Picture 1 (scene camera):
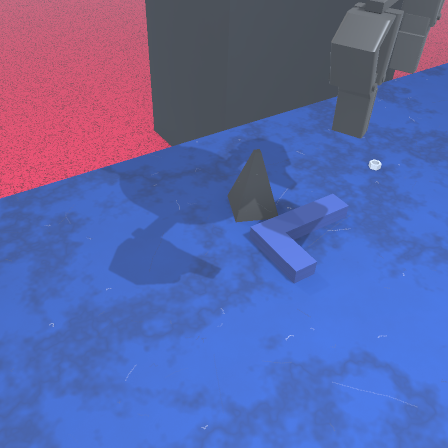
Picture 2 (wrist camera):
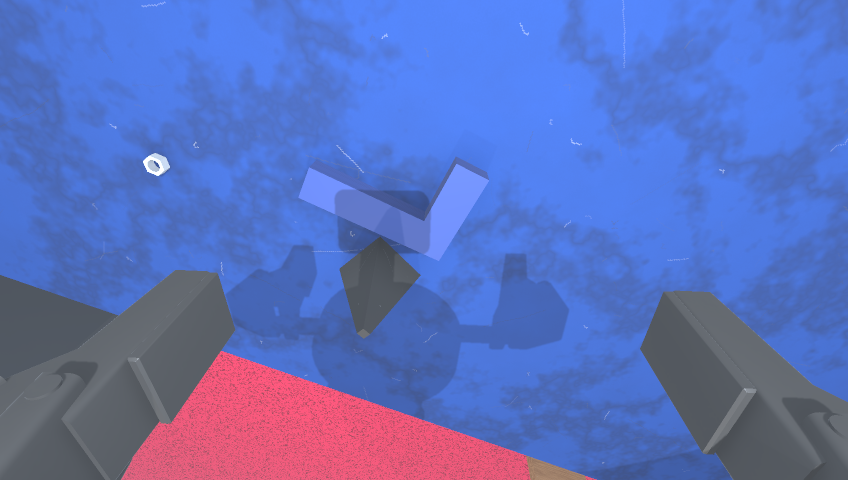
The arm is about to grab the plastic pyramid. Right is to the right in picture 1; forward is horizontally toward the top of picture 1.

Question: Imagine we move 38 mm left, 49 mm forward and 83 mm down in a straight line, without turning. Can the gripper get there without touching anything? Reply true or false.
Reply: true
